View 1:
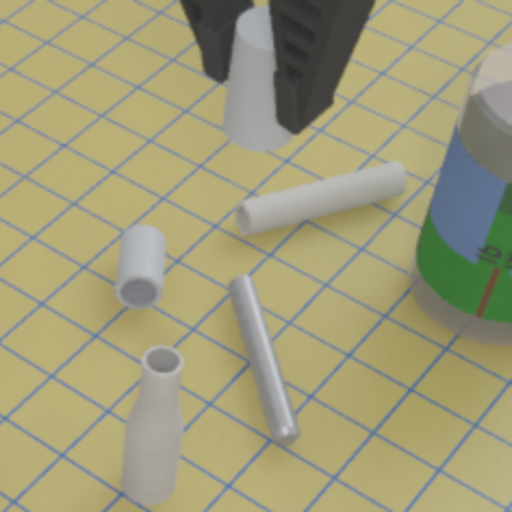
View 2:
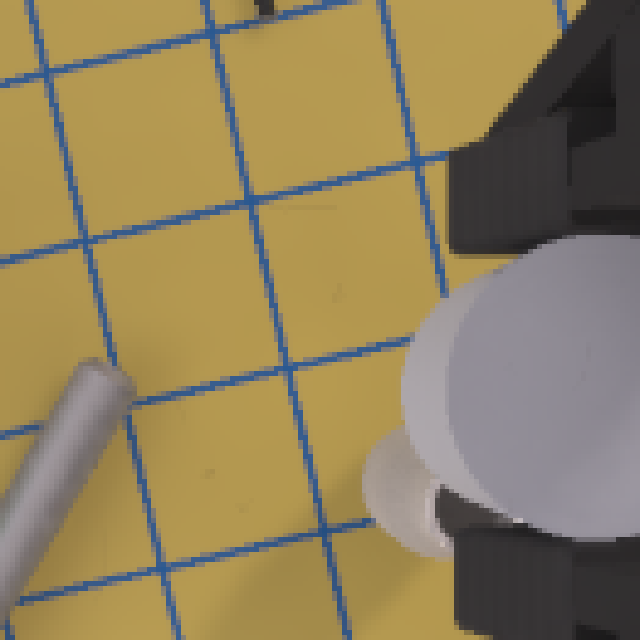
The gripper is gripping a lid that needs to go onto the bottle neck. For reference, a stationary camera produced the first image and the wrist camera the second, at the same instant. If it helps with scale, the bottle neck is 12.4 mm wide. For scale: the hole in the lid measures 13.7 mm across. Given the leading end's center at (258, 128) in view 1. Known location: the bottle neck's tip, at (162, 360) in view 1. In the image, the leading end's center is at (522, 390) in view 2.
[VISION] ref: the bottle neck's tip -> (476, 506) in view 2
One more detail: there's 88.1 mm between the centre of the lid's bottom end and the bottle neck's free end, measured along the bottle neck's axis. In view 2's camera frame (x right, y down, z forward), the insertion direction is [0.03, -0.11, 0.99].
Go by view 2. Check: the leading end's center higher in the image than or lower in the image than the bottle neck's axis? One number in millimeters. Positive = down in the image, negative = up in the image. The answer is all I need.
-14
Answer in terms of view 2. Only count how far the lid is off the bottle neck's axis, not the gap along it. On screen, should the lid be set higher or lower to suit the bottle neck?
lower
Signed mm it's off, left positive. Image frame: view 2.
9 mm
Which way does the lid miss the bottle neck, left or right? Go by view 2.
left
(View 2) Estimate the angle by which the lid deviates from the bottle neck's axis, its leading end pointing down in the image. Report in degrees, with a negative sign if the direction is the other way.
0
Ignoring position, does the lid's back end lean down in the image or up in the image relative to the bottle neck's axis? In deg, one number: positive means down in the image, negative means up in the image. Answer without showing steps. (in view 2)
0
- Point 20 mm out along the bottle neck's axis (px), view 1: (168, 312)
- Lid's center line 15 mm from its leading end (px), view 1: (267, 74)
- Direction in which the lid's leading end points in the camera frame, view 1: [0.00, 0.58, 0.81]
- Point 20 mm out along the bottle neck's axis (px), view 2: (501, 517)
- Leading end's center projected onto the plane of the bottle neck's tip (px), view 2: (403, 392)
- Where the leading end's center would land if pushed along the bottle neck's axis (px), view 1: (215, 373)
